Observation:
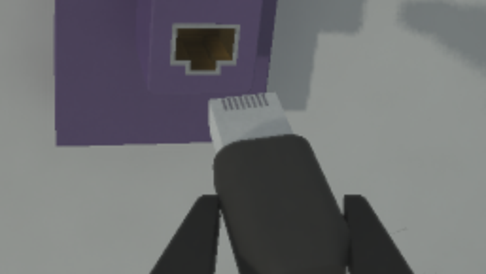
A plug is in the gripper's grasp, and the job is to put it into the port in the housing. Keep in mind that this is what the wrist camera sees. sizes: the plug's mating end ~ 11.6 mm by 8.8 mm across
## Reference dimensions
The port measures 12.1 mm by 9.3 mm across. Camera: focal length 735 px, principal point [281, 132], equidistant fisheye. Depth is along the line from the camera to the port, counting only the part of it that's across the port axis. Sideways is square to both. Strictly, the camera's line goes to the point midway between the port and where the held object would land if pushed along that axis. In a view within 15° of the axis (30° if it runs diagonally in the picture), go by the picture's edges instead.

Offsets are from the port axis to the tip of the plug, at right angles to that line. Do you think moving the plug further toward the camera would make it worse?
No
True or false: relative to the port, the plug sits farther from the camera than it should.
True
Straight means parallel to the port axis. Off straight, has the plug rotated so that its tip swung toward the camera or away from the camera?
Toward the camera
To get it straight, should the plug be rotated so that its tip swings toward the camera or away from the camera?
Away from the camera
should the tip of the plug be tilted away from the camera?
yes
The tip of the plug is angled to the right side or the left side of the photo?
It is angled to the right side.
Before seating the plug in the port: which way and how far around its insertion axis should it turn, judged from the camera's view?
clockwise 7°
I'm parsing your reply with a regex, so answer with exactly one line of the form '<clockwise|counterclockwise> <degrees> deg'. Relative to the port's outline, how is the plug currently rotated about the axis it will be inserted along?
counterclockwise 7 deg
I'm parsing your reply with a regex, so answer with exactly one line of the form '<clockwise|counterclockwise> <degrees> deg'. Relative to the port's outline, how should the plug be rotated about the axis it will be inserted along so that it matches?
clockwise 7 deg
